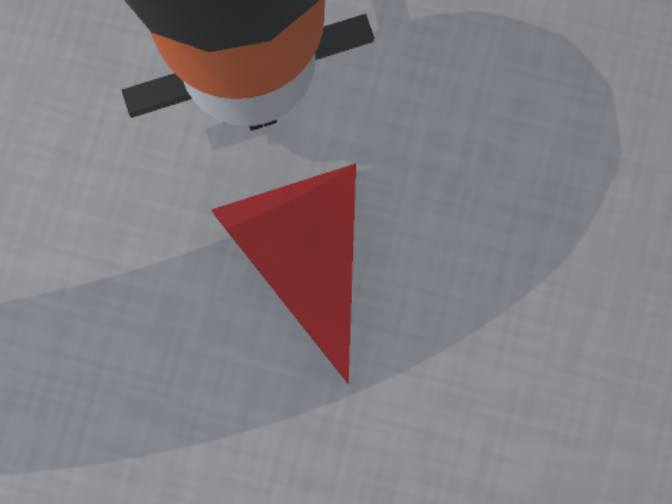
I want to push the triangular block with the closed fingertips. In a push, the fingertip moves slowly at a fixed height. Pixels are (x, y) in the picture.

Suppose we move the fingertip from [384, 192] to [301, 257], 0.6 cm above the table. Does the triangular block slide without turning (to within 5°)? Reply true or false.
false
